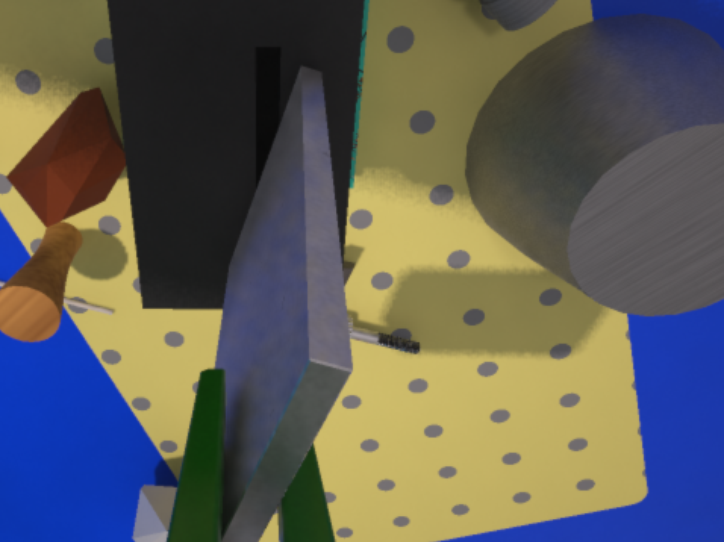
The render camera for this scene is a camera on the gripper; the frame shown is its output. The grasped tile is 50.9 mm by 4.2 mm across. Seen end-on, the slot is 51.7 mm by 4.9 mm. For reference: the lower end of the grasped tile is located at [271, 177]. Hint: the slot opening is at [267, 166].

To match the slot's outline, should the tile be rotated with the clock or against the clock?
against
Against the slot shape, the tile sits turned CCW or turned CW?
CW
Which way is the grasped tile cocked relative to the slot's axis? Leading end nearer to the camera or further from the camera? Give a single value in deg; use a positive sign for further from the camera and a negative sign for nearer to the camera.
-1
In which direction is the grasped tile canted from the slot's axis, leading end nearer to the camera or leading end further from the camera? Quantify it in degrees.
nearer, 1°
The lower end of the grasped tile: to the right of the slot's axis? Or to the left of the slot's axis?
right
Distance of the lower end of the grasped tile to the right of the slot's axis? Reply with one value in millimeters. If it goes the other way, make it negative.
1
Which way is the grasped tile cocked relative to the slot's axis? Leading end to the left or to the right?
right
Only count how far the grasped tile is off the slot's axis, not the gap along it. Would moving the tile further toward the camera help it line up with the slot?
Yes
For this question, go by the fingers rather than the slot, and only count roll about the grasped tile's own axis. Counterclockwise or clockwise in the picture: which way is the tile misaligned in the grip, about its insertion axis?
clockwise
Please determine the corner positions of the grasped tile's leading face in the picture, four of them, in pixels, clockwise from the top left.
[301, 65], [321, 71], [246, 269], [229, 264]
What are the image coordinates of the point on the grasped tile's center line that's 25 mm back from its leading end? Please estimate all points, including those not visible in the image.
[267, 241]
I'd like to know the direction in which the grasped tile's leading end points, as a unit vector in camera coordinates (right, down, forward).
[0.07, -0.52, 0.85]
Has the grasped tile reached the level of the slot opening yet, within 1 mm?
yes
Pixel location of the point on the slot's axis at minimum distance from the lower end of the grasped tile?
[267, 168]
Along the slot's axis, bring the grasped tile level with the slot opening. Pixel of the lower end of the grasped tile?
[271, 175]
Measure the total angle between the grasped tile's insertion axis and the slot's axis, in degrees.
2°
